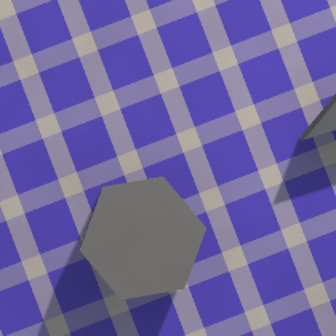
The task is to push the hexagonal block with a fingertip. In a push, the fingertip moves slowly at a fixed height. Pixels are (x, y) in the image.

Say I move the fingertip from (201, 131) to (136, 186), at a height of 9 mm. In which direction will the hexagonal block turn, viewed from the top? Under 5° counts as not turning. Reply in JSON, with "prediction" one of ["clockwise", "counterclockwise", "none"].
{"prediction": "counterclockwise"}
